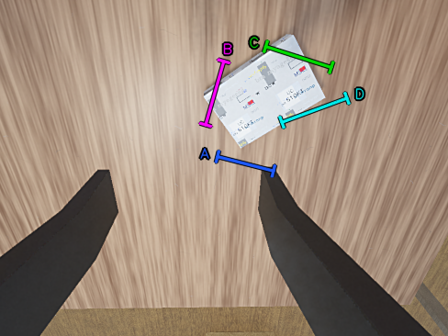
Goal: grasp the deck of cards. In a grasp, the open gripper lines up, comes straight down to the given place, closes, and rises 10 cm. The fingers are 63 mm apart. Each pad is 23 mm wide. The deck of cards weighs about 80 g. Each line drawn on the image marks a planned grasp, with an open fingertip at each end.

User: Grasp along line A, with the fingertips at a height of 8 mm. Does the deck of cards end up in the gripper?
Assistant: No
